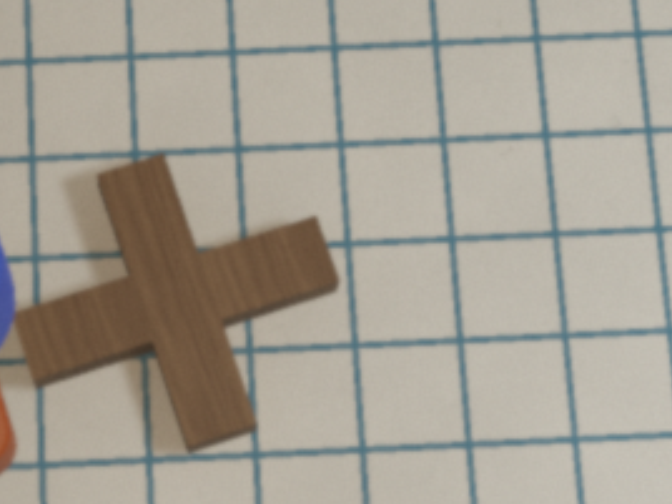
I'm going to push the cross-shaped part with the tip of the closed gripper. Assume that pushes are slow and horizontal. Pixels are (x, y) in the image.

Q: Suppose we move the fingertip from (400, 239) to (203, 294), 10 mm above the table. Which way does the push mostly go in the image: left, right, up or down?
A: left

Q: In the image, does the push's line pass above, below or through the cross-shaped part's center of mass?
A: Through it

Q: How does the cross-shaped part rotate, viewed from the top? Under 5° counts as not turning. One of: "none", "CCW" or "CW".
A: none
